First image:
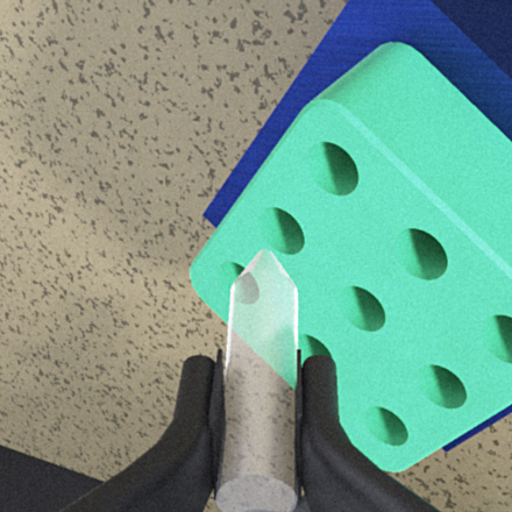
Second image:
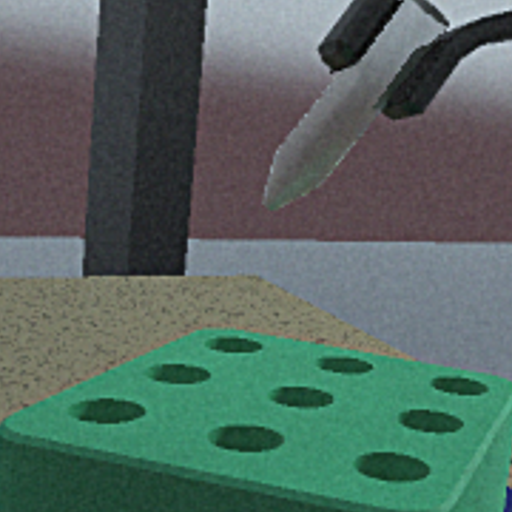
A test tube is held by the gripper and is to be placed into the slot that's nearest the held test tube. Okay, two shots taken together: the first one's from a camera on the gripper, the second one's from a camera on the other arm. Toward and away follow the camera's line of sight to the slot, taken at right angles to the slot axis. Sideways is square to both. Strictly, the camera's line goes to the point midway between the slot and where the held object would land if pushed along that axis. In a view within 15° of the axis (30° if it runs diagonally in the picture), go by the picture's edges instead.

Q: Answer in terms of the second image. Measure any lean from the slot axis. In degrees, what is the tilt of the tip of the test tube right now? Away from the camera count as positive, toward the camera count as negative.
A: -4°

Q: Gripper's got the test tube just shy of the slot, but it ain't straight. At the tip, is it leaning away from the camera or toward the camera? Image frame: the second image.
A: Toward

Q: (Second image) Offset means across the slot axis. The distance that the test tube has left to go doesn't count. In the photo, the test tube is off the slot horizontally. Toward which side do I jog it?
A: The left side

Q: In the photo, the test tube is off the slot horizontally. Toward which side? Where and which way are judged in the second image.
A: The right side

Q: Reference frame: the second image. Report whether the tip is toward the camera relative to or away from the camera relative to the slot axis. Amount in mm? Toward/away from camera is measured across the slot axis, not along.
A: 0.5 mm away
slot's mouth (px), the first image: (332, 169)
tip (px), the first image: (265, 255)
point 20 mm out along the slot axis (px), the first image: (281, 215)
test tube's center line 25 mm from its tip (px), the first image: (262, 346)
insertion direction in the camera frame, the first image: [0.55, -0.56, 0.61]
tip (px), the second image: (266, 207)
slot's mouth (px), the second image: (233, 345)
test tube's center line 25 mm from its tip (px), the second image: (336, 121)
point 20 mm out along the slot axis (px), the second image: (241, 259)
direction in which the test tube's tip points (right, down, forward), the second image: [-0.62, 0.78, -0.04]
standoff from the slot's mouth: 32.5 mm
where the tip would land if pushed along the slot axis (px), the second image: (254, 345)
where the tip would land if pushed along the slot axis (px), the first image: (350, 176)

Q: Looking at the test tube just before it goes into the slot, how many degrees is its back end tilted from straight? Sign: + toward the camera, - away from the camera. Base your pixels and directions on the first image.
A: +20°

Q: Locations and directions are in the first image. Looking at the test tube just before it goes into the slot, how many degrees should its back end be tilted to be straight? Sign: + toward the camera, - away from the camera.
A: -20°
